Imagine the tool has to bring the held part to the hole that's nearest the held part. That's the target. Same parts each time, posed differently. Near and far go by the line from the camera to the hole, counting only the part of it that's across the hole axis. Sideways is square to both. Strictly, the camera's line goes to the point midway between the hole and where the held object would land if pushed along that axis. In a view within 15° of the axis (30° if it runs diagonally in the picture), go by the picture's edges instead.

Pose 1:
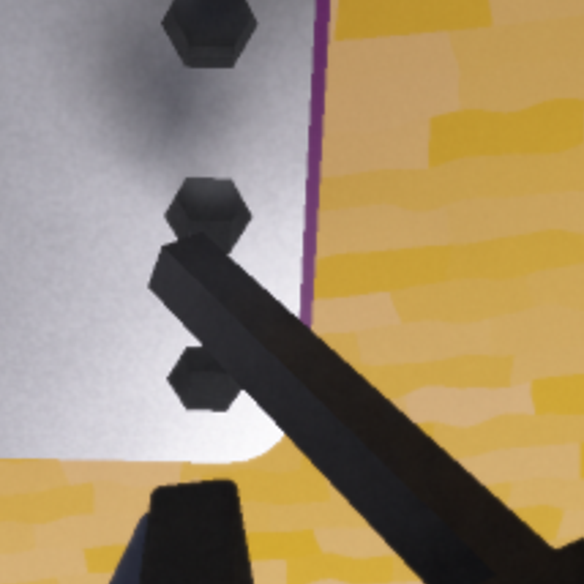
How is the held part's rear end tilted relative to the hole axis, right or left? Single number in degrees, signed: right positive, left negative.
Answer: 27

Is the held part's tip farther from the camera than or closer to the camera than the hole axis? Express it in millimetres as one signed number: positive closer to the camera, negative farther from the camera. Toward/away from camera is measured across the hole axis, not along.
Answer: -2.2

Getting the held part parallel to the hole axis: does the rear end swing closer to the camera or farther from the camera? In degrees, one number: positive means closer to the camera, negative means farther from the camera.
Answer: 1

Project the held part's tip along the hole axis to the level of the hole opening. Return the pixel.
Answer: (190, 233)

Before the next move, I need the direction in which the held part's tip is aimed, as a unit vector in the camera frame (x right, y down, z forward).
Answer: [-0.40, -0.54, 0.74]

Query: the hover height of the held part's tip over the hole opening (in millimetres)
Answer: 11.0

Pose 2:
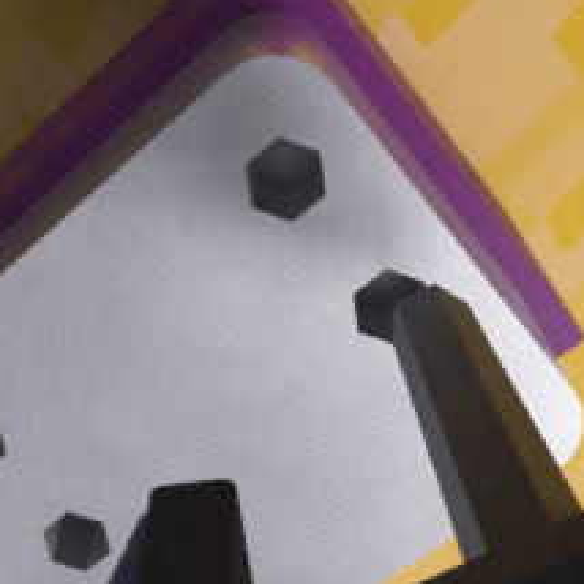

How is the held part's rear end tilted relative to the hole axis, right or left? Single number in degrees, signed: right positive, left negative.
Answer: 1

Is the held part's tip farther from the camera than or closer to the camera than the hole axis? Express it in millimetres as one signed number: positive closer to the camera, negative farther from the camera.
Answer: 1.7

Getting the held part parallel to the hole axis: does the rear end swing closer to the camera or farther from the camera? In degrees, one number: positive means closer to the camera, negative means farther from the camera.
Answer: -4

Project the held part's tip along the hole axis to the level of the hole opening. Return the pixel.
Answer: (416, 285)

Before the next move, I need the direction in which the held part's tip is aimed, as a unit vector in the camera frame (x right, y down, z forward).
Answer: [0.06, -0.44, 0.90]

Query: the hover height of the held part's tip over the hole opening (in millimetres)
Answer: 11.2

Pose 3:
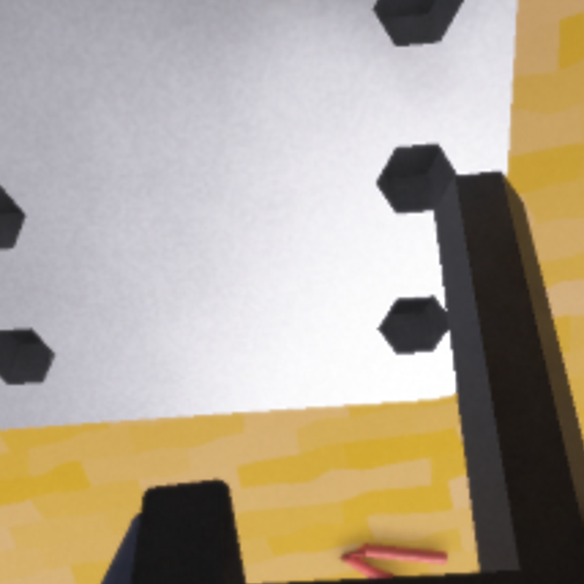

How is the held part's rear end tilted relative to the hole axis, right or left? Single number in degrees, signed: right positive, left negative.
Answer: -5

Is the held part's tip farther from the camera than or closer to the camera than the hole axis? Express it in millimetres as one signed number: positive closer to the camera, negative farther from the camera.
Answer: 3.8

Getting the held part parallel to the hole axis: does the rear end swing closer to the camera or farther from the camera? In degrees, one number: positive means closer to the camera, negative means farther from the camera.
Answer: 2

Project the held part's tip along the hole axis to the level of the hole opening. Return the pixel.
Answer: (450, 133)

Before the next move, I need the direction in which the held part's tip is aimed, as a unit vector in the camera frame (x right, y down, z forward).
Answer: [0.10, -0.66, 0.74]

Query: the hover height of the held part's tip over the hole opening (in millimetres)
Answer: 19.5
